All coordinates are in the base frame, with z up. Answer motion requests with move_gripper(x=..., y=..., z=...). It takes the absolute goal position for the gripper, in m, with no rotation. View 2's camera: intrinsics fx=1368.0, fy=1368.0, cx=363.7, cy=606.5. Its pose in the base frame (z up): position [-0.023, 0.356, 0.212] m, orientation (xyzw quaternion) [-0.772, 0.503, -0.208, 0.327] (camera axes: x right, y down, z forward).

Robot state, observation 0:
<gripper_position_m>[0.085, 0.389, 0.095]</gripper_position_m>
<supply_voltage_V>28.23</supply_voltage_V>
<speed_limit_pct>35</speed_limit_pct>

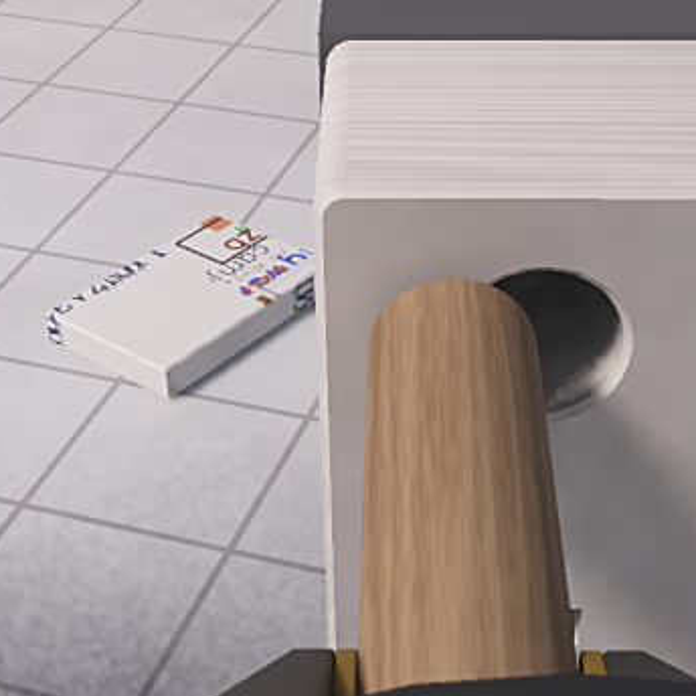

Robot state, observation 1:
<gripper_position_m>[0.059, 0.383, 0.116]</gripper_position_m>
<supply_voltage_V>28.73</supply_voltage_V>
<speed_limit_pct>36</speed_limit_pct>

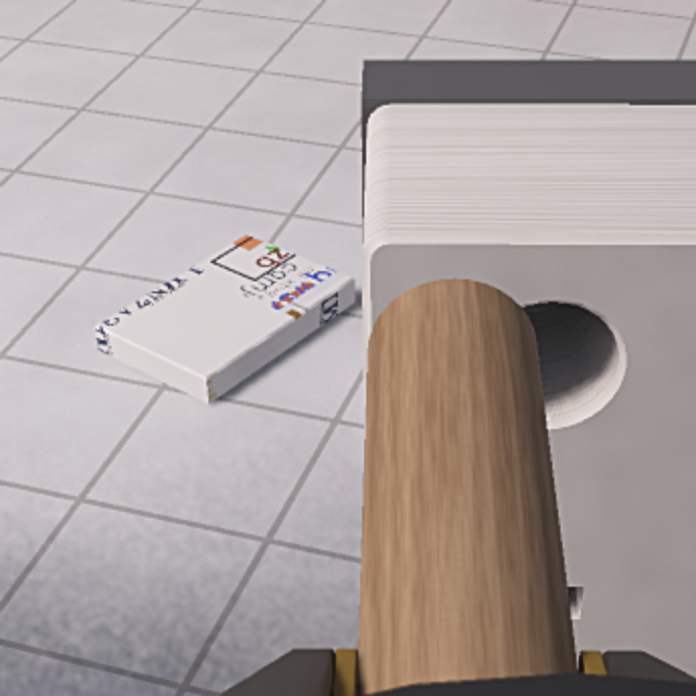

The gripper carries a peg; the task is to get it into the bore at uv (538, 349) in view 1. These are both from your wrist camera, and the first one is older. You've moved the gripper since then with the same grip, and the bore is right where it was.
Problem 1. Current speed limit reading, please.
36%
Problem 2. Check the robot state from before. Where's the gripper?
[0.059, 0.383, 0.116]
